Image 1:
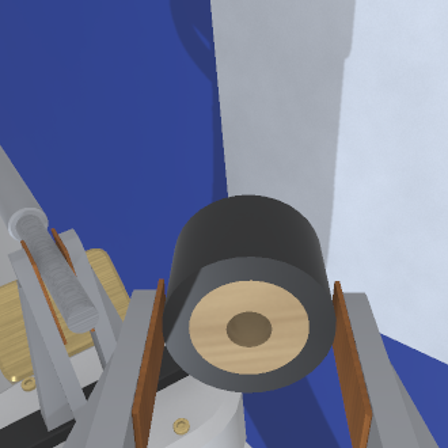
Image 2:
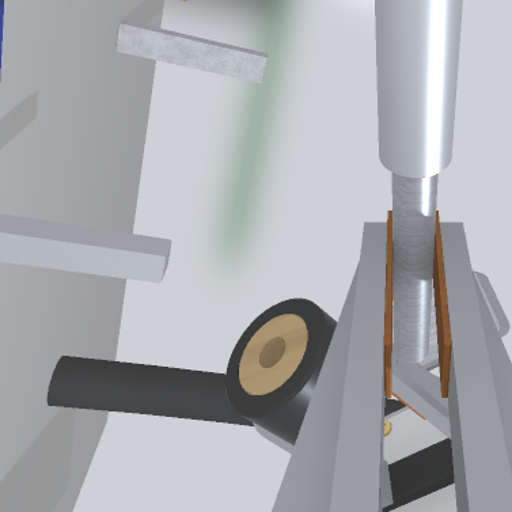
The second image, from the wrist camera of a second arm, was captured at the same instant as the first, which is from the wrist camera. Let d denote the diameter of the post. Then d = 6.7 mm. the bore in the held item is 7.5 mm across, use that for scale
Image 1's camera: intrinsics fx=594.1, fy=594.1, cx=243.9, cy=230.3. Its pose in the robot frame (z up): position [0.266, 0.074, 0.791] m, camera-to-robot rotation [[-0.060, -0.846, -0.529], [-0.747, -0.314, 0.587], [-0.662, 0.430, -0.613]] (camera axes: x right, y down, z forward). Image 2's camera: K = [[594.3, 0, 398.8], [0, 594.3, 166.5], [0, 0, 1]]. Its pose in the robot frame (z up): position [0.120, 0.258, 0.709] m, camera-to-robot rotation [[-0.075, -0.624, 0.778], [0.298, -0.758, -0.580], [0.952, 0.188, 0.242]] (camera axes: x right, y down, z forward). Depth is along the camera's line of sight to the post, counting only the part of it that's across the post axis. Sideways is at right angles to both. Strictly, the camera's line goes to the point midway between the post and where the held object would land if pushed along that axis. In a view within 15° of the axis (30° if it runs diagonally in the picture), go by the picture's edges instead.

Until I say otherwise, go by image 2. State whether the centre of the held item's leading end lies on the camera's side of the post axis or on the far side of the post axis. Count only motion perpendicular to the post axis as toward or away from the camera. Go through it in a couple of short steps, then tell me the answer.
Leading end at [272, 352], post at [411, 348]
Gap along the axis ≈ 18.2 mm
Pushed straight on, it lands at [260, 300]
Its miss has a component of 68.7 px away from the camera
Scale that way ≈ 4.14 px/mm
Offset = 68.7 / 4.14 = 16.6 mm
Answer: Far side
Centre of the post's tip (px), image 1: [83, 319]
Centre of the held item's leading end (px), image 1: [247, 258]
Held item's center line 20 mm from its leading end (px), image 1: [249, 324]
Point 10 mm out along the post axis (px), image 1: [99, 347]
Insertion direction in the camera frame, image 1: [-0.51, -0.43, 0.74]
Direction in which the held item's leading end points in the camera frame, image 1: [0.00, -0.51, 0.86]
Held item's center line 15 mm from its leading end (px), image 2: [311, 380]
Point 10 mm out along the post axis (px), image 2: [410, 377]
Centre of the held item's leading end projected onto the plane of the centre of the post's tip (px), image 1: [204, 219]
